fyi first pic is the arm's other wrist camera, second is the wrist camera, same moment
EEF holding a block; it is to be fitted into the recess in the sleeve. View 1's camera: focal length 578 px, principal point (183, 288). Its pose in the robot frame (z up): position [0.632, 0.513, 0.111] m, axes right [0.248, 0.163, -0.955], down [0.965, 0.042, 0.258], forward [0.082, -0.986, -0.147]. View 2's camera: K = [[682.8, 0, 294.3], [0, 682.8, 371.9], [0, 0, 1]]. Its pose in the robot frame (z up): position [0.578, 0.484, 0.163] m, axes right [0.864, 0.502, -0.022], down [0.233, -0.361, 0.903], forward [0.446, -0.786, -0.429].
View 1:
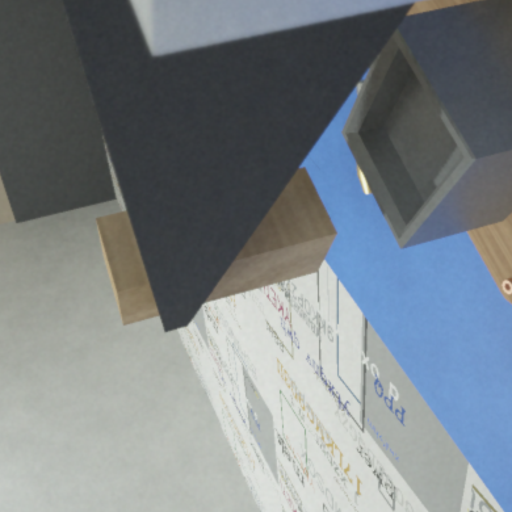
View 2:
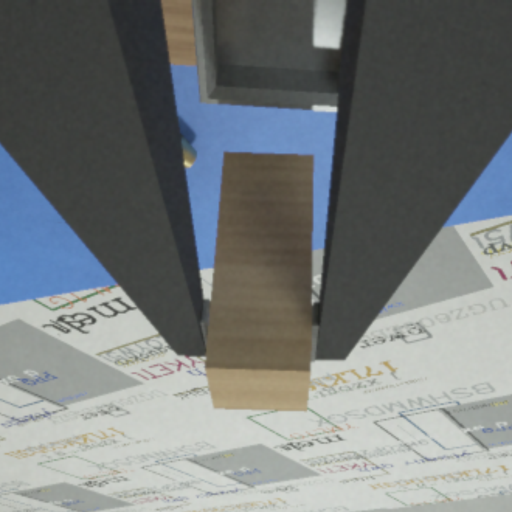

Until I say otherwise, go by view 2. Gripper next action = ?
Twist the block 2° clockwise, as seen from its back end. Shift the block 30 mm toward the camera. Then guide it straight in.
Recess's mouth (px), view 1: (395, 143)
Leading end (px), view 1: (311, 221)
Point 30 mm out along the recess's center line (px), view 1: (267, 174)
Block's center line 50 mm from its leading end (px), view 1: (128, 268)
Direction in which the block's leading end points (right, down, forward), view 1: [0.95, -0.26, 0.15]
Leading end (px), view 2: (269, 183)
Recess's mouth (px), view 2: (279, 43)
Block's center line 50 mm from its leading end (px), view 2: (260, 370)
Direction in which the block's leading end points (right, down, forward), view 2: [0.02, -0.90, 0.43]
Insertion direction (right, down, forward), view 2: [0.02, -0.90, 0.43]
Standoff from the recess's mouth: 12 mm
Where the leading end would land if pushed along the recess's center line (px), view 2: (271, 146)
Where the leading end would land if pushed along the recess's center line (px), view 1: (352, 210)
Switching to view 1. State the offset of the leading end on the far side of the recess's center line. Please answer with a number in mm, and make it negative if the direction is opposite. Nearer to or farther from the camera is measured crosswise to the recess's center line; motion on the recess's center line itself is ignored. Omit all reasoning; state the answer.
27
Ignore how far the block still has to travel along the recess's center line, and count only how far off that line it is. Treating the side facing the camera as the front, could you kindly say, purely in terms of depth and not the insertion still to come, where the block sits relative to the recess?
Behind it
